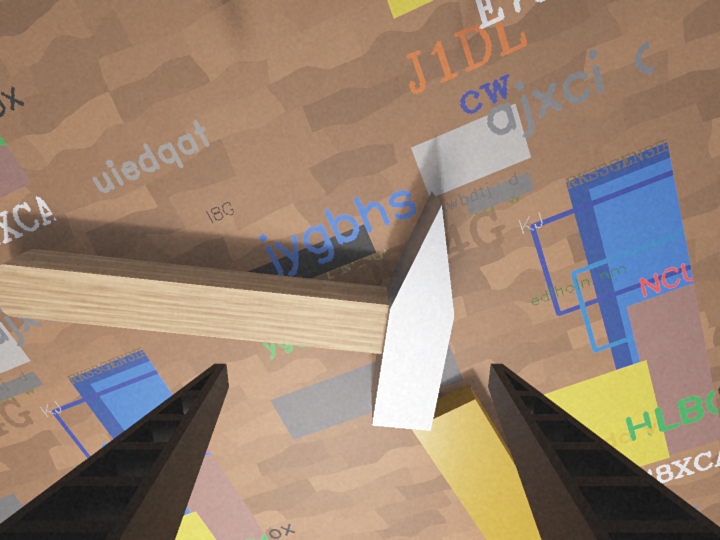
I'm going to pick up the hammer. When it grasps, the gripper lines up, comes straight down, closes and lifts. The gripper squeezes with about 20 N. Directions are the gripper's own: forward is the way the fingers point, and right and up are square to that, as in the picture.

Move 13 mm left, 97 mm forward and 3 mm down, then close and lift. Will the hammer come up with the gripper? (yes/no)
no

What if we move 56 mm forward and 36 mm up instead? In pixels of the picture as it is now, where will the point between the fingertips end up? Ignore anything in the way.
(358, 215)

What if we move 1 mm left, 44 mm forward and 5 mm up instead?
(354, 301)
